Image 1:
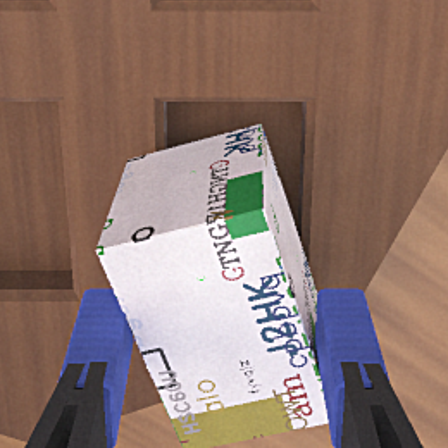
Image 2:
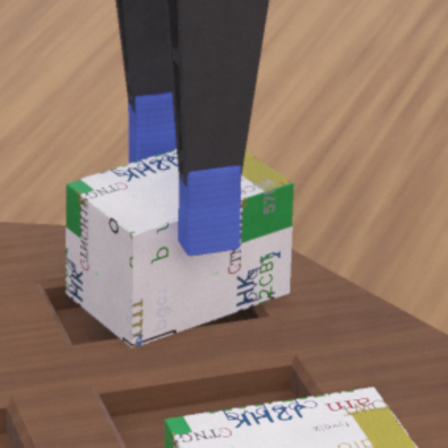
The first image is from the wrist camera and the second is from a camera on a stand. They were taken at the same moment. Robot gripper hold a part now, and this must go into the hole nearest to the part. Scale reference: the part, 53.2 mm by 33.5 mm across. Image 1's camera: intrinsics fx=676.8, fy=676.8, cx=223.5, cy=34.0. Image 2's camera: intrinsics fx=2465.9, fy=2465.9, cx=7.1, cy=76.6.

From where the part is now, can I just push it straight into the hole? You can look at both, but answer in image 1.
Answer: No. Tilt the part's rear end 2.3° to the right, pivoting on its leading end. Roll it 17.7° clockwise, as seen from its rear end. Shift the part 1.8 mm to the right and 7.4 mm toward the viewer. Then push it straight in.

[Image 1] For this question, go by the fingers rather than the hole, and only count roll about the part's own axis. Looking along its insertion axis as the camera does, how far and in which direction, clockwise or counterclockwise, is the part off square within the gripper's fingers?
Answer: It's 17.7° counterclockwise off square in the fingers.
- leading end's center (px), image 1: (227, 233)
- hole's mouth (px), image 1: (234, 205)
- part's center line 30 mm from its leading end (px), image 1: (222, 319)
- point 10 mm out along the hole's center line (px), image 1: (235, 228)
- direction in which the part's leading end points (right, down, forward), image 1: [0.04, -0.32, 0.95]
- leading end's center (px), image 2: (177, 294)
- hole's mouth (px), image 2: (150, 298)
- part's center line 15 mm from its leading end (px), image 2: (178, 248)
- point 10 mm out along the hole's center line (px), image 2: (150, 267)
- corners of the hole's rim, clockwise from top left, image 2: (43, 282), (223, 257), (261, 314), (74, 341)
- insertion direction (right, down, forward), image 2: [0.03, 0.91, 0.41]
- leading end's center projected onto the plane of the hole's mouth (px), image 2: (177, 297)
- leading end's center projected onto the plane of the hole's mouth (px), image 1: (227, 230)

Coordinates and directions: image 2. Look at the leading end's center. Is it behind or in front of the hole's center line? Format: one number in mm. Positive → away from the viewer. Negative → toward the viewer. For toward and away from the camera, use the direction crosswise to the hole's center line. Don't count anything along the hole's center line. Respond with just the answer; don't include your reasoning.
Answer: +0.5
